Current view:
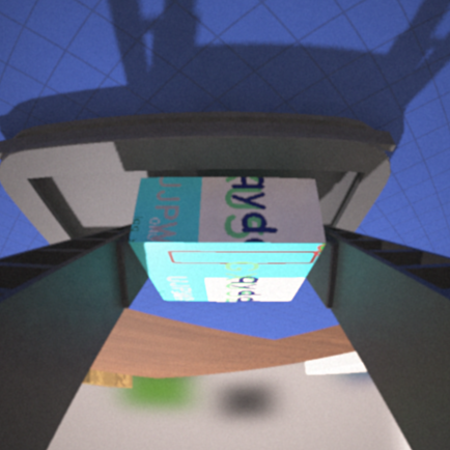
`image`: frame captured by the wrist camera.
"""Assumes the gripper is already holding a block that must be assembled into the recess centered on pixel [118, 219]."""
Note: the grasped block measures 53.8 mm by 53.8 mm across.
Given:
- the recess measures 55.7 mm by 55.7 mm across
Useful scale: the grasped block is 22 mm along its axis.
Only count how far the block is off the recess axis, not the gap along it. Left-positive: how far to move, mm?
42.0 mm

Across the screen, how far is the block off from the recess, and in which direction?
42.0 mm to the right

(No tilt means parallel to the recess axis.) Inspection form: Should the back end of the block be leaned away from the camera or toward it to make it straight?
The back end should be leaned 1.7° toward the camera.
